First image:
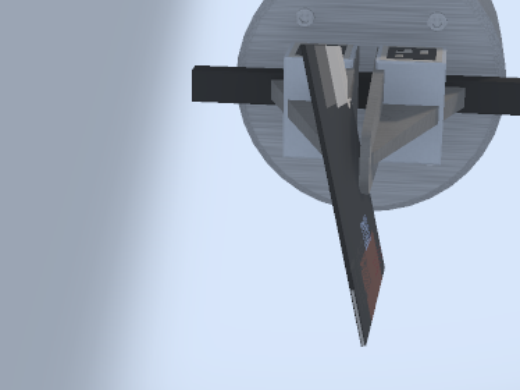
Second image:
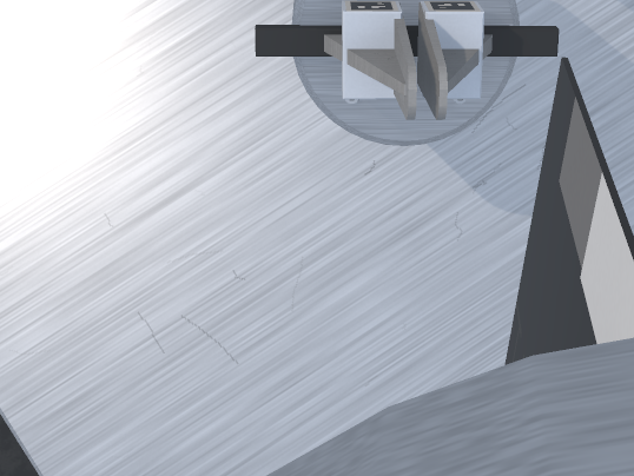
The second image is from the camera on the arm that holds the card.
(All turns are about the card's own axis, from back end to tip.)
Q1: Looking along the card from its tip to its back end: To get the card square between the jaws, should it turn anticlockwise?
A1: no
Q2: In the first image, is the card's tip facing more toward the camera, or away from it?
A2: toward
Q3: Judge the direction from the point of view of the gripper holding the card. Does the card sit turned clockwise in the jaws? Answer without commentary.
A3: yes
